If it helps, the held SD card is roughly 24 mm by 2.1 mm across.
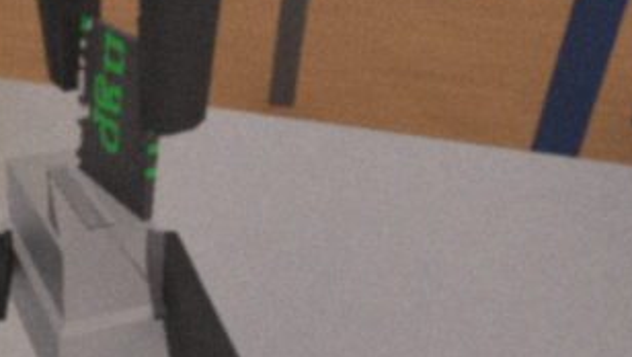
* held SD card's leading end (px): (111, 192)
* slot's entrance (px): (76, 192)
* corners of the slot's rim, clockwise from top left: (47, 167), (66, 164), (111, 222), (89, 226)
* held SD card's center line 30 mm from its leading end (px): (121, 42)
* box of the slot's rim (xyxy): [47, 164, 111, 226]
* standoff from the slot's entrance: 0.8 mm
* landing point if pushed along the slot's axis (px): (111, 195)
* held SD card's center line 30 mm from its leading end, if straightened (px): (112, 41)
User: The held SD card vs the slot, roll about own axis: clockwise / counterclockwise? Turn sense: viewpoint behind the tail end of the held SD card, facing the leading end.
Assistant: counterclockwise
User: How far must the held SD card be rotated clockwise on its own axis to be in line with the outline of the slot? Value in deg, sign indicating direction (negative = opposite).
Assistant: 11
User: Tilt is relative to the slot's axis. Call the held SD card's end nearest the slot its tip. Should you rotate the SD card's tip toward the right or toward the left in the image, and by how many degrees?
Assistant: Toward the right, 3°
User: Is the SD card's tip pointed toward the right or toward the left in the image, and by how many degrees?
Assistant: Toward the left, 3°
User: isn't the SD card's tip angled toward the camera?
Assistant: no
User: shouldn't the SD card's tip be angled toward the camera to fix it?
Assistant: yes
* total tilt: 4°
